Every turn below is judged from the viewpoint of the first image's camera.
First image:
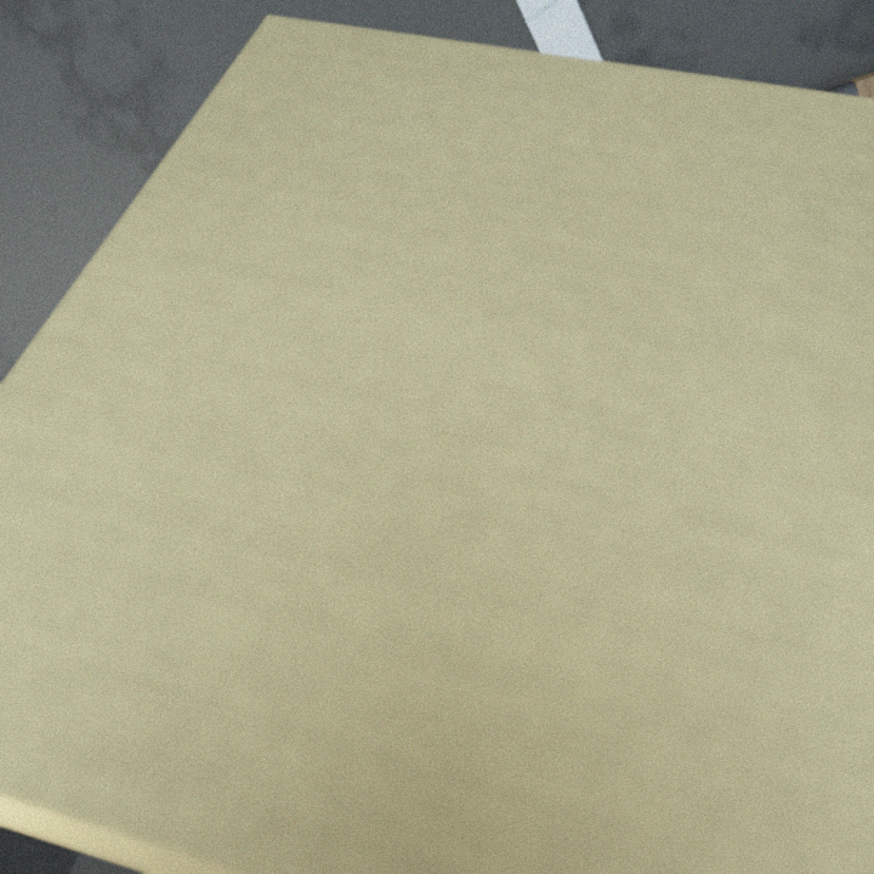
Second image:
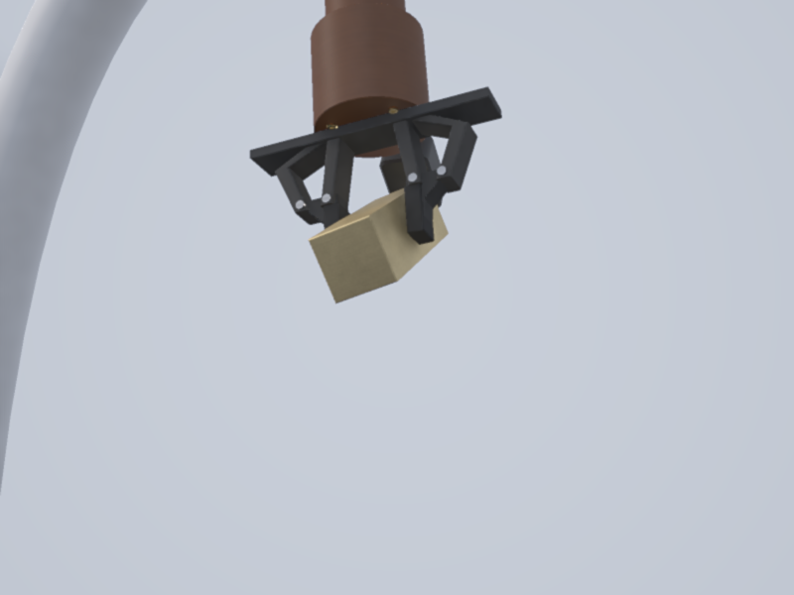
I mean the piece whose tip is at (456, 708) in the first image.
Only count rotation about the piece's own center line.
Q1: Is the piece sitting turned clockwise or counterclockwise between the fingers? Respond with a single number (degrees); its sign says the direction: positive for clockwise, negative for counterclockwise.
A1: 8.0
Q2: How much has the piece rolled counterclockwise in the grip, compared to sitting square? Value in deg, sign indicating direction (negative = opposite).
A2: -8.0
